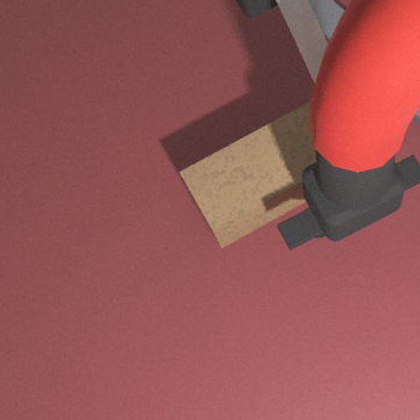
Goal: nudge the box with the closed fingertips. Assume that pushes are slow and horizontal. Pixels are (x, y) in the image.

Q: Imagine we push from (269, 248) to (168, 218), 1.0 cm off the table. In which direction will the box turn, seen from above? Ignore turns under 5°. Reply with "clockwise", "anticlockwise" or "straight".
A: clockwise
